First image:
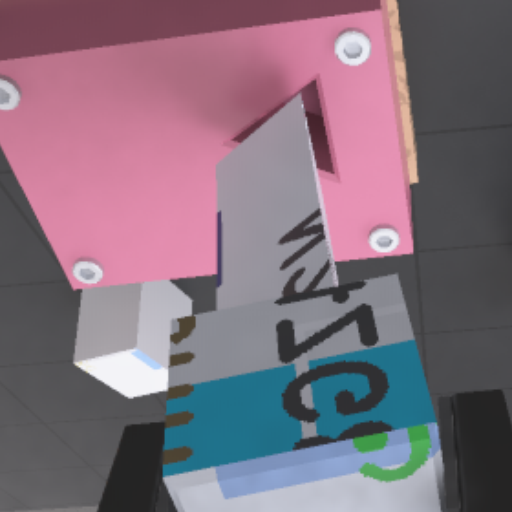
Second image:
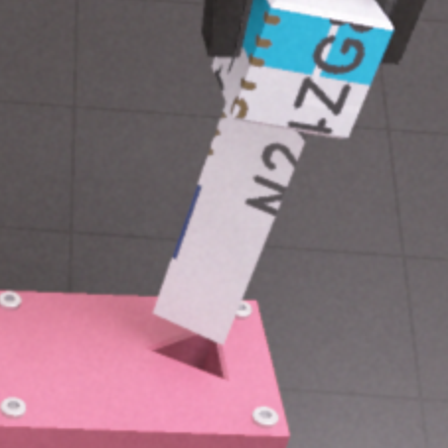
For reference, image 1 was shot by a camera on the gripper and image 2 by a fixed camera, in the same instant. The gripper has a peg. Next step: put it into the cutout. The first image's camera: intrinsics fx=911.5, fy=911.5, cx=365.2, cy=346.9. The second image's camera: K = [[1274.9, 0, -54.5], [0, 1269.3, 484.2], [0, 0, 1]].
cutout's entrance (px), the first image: (293,135)
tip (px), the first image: (279,151)
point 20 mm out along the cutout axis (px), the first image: (287,201)
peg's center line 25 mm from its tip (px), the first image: (288,226)
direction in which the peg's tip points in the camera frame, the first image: [-0.13, -0.64, 0.76]
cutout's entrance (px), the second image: (196,349)
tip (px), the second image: (195,319)
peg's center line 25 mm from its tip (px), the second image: (226,236)
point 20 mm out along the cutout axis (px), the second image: (211,289)
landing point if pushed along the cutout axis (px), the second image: (190,343)
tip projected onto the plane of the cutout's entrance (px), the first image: (282,125)
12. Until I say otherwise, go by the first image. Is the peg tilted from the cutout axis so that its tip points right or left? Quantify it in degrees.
6° left
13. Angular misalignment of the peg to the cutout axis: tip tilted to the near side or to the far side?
far side
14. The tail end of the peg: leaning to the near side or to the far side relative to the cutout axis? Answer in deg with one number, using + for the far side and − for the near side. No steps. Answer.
-8
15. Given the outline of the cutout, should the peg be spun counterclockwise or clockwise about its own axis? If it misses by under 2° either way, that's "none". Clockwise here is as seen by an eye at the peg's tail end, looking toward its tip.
none
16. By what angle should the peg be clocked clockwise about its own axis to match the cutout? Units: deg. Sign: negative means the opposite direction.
0
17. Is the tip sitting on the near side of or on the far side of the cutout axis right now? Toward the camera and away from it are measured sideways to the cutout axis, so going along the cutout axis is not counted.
near side
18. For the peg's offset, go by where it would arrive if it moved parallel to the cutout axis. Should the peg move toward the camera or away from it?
away
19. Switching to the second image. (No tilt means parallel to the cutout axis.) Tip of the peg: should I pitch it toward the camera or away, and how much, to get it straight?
Away, 7°
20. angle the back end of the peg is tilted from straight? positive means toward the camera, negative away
-7°
